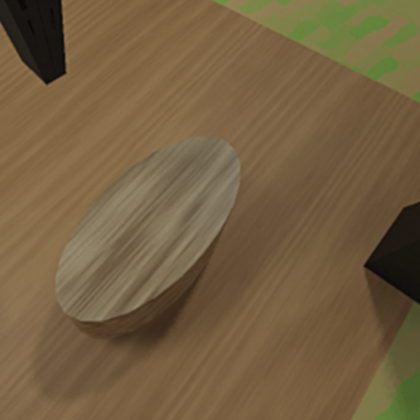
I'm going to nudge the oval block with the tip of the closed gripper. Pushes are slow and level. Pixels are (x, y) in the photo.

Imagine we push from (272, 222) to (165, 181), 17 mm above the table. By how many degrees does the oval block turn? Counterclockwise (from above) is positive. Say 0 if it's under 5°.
38
